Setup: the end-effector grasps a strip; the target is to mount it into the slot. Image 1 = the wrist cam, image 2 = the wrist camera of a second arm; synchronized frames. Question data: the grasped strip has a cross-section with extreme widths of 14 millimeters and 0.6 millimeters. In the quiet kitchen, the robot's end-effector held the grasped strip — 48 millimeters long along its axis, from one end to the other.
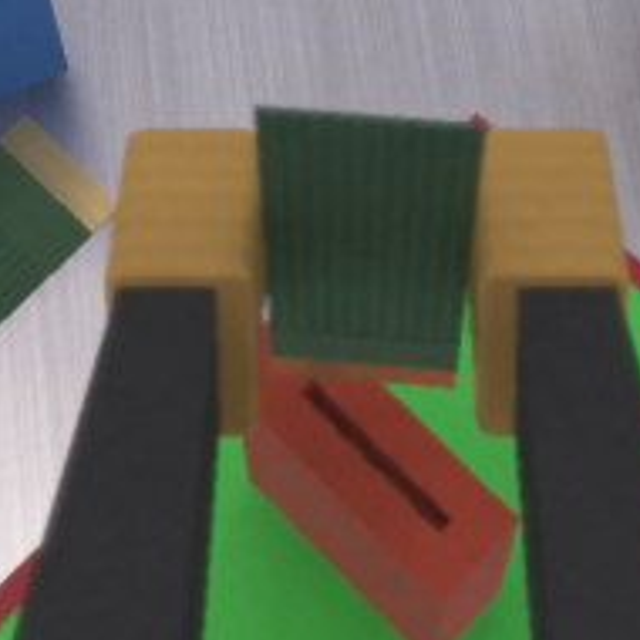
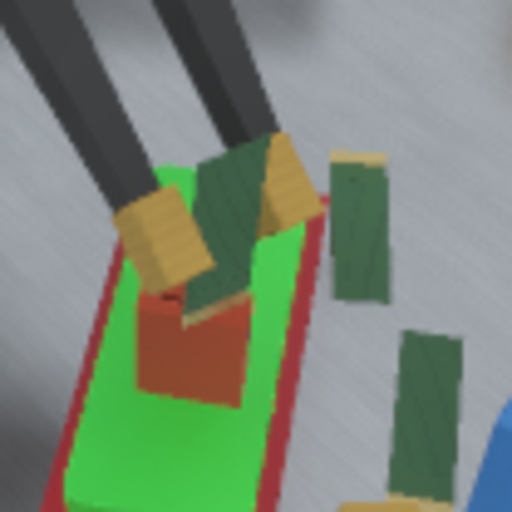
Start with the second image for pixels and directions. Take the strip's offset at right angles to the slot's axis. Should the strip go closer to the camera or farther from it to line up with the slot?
Farther
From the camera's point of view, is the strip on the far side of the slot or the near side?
The near side
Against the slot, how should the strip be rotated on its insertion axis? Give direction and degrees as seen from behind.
Clockwise 40°
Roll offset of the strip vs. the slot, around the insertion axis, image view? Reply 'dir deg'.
ccw 40
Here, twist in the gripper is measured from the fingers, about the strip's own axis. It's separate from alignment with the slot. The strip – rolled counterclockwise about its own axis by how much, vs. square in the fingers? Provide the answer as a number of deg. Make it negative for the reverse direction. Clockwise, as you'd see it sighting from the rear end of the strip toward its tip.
-5
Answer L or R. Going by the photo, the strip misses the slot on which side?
R
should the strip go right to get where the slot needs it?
no
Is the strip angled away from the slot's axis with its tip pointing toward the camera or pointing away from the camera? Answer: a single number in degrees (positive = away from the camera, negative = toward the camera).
3
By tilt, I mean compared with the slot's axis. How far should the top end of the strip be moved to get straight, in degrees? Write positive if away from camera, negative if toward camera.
+3°
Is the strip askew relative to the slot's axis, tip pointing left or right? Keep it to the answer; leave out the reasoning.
left
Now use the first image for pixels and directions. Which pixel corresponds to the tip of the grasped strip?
(363, 377)
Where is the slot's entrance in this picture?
(375, 454)
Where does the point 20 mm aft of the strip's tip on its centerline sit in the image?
(366, 283)
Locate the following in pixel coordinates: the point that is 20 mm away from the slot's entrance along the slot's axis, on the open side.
(377, 383)
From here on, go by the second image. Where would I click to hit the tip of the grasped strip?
(214, 313)
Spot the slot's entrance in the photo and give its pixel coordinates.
(194, 300)
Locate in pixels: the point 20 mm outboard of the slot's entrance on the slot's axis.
(197, 234)
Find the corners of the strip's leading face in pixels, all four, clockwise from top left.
(181, 325), (245, 298), (247, 300), (183, 328)
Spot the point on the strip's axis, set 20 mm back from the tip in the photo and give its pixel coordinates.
(222, 250)
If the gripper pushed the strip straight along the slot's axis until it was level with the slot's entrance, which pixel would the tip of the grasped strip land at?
(214, 317)
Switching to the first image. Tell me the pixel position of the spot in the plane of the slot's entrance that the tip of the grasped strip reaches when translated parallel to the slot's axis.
(363, 382)
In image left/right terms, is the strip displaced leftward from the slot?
Yes
